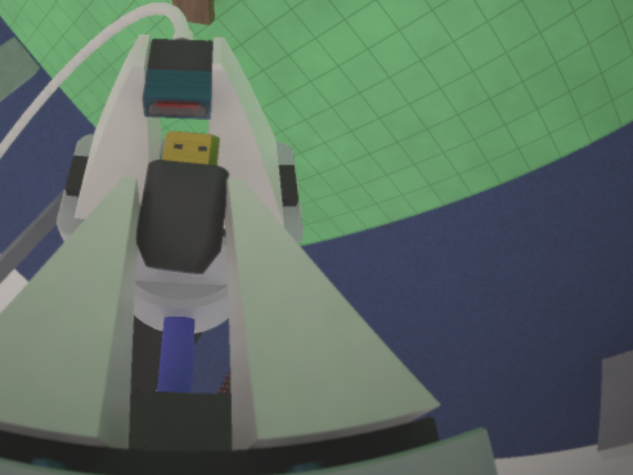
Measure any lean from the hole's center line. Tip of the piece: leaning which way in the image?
Right

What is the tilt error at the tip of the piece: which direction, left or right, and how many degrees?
Right, 3.9°

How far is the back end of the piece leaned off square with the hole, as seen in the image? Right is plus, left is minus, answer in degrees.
-3.9°

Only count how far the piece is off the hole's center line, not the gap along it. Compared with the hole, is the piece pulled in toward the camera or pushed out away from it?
Pushed out

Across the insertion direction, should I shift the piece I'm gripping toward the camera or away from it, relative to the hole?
I should shift it toward the camera.

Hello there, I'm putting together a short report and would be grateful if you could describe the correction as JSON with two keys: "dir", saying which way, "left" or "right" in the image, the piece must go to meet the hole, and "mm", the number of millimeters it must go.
{"dir": "left", "mm": 4.7}

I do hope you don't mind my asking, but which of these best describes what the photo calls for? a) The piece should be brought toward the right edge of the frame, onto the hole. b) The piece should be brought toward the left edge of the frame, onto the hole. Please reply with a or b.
b

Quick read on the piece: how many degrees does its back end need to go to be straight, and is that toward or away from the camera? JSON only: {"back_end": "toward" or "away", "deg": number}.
{"back_end": "toward", "deg": 15.2}

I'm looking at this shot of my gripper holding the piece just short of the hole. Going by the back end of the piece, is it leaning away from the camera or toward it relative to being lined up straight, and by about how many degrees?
Away from the camera, 15.2°

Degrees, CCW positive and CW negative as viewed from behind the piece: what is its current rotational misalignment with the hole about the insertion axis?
3.5°

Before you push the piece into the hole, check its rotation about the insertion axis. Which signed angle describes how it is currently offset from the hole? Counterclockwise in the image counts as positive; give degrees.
+3.5°

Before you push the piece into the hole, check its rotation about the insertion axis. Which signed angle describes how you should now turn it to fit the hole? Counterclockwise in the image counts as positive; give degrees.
-3.5°
